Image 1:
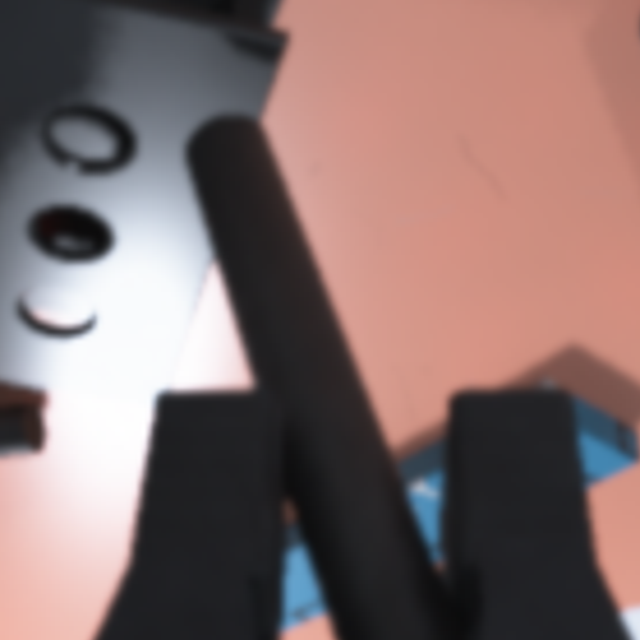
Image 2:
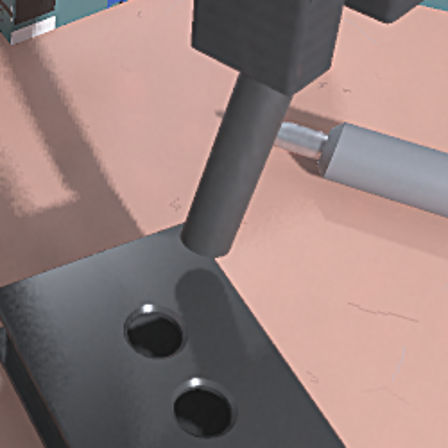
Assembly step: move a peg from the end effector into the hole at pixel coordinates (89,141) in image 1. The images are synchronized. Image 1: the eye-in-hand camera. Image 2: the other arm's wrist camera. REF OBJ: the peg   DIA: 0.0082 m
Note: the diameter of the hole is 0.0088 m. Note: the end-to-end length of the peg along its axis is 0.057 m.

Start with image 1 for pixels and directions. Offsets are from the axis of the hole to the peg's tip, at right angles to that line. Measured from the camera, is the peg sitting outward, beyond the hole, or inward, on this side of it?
Inward
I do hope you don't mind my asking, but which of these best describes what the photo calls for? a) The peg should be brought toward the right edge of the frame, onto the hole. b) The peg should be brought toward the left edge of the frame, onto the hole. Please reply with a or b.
b
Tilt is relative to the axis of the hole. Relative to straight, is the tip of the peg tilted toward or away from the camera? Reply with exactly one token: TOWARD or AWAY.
AWAY
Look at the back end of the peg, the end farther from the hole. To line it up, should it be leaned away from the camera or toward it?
Away
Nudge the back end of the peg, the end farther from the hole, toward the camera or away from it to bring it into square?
Away from it
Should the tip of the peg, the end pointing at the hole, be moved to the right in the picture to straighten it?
Yes
